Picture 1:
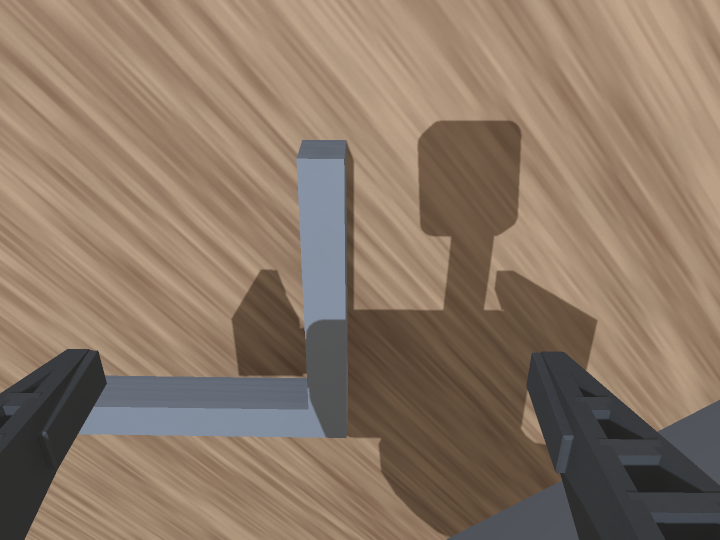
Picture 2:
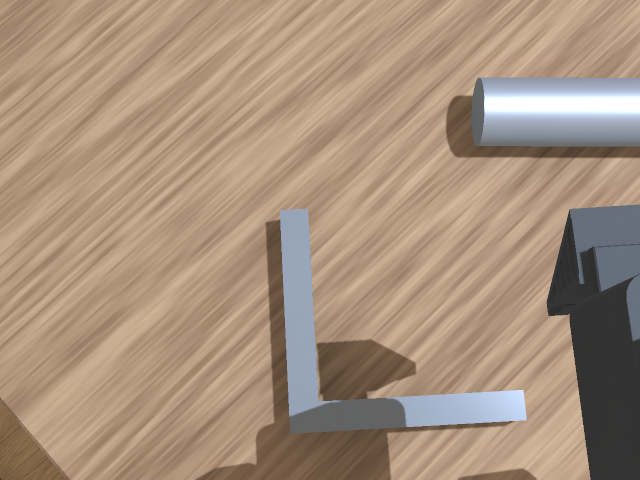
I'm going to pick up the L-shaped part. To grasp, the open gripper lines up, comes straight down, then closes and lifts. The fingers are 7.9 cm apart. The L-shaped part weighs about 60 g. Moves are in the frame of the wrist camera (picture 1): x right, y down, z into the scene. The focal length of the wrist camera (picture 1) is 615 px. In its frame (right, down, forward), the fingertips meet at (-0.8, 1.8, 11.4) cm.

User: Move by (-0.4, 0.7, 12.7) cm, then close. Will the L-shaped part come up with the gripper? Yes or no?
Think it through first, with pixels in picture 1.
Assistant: Open fingertips: (227, 334) and (428, 335)
Their height above the table: 1.0 cm
Way in: clear.
The fingers overlap it by 1.0 cm from their tips.
Width at the pads: 1.4 cm
Once gripped, the pads press on it head-on.
Weight: about 60 g
Center of mass: (260, 352), 2.8 cm horizontally from the middle of where it's gripped
The pads can hold that.
Answer: Yes

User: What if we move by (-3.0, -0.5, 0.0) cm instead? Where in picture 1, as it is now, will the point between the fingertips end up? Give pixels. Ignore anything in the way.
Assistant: (151, 340)

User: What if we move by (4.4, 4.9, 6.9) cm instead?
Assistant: (480, 494)

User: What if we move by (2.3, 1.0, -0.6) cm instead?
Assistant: (445, 429)

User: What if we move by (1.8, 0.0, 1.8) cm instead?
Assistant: (404, 354)

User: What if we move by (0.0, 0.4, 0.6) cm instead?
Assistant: (317, 384)

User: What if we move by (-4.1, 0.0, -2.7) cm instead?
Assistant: (10, 398)

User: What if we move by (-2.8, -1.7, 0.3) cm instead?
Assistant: (166, 276)
